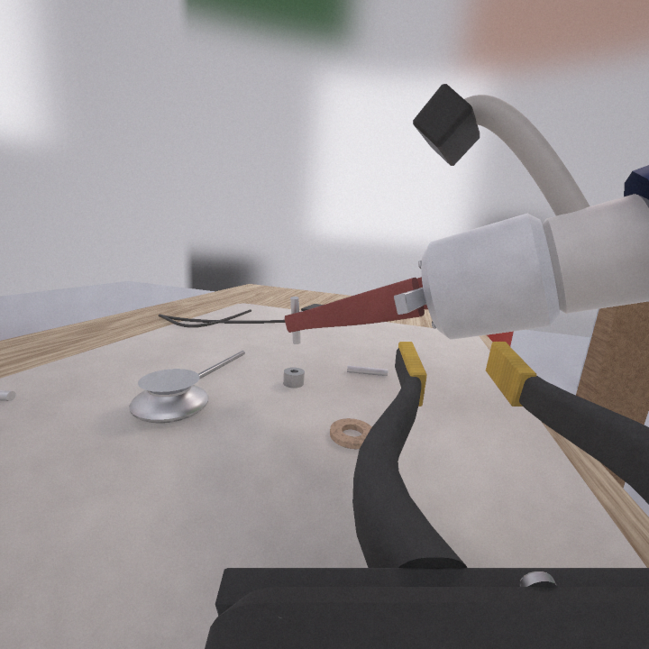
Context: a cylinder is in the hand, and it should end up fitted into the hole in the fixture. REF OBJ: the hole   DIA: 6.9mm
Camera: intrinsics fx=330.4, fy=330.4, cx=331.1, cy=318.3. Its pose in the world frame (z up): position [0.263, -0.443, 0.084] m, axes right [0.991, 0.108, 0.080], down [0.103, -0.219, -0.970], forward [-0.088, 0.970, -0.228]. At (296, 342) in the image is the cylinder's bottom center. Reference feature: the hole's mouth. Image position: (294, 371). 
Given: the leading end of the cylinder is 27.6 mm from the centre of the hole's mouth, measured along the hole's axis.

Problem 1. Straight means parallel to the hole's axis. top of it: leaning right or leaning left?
left

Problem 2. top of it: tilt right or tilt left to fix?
right

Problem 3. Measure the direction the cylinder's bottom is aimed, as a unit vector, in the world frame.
[0.06, 0.17, -0.98]

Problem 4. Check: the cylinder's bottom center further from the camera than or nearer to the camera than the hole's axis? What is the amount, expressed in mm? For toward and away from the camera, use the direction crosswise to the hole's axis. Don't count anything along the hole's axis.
Can't tell exactly from this view: somewhere between 6.0 mm nearer and 3.0 mm further. I'd look again from closer, or from another side.

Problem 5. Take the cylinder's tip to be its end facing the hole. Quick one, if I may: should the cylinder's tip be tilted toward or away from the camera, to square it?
Toward

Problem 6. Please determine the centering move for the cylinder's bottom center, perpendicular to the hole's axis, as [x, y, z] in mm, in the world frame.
[-1.7, 4.8, 0.0]

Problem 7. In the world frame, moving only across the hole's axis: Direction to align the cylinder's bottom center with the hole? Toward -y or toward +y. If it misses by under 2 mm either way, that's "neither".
+y

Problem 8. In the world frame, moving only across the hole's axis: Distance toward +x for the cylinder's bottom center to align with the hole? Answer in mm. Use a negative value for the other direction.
-1.7

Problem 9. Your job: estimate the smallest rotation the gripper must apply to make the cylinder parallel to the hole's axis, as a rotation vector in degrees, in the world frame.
[-10, 4, 0]
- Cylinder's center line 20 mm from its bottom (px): (295, 320)
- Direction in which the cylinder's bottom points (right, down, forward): [0.00, 0.92, 0.39]
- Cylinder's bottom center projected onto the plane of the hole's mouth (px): (294, 373)
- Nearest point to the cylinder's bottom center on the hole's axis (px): (296, 340)
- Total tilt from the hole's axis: 10.7 degrees
